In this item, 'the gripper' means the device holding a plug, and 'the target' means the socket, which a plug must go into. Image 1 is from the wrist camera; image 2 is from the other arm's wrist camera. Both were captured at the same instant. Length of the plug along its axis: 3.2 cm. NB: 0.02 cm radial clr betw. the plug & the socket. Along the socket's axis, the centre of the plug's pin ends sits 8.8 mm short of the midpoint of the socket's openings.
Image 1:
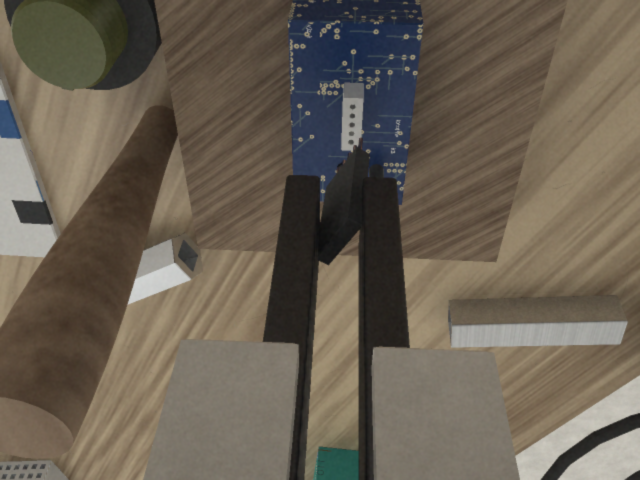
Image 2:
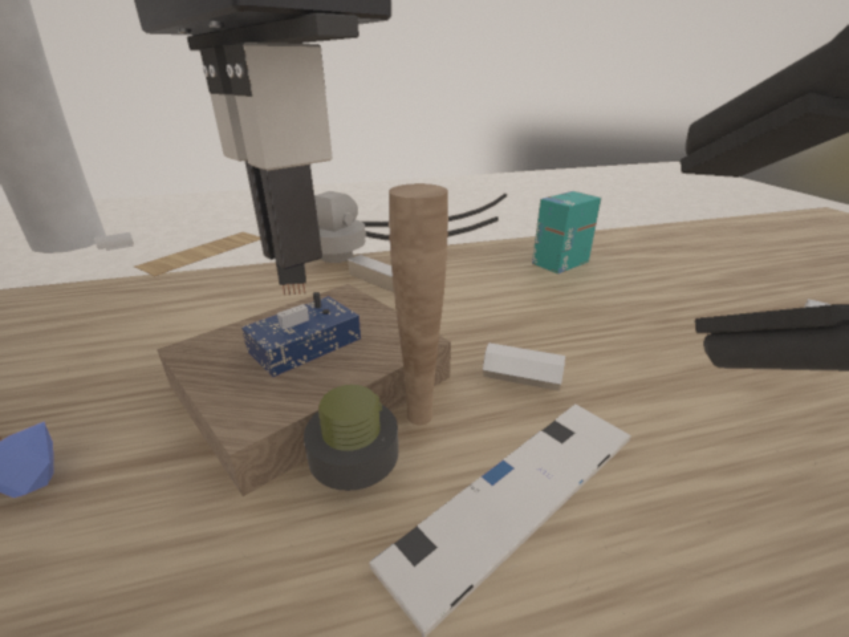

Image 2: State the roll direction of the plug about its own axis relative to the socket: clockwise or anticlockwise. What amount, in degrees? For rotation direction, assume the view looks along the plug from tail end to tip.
29.4 degrees clockwise
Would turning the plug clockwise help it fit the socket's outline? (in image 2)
No.
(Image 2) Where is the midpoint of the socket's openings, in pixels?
x=292, y=310
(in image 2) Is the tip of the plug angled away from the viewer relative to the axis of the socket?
yes
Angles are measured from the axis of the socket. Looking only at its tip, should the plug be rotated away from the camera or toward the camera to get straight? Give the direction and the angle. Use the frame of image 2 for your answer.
Toward the camera, 2.7°
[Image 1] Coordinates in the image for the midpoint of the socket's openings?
x=351, y=125
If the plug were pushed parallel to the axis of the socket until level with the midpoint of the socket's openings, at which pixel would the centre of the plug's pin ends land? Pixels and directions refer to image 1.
x=350, y=134
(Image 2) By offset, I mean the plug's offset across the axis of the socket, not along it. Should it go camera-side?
Yes.
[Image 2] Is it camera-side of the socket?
No.
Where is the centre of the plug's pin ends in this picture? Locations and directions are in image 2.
x=294, y=294
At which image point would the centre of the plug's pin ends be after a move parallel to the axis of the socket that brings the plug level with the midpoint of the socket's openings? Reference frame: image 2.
x=297, y=309
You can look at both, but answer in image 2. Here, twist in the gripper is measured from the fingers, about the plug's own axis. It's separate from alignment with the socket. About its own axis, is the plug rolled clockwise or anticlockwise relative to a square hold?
clockwise
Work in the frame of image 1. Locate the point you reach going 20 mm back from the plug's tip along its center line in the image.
x=342, y=206
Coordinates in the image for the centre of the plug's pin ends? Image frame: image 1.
x=349, y=154
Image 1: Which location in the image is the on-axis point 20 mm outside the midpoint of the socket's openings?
x=349, y=172
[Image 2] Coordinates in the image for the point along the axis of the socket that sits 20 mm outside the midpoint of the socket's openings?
x=286, y=275
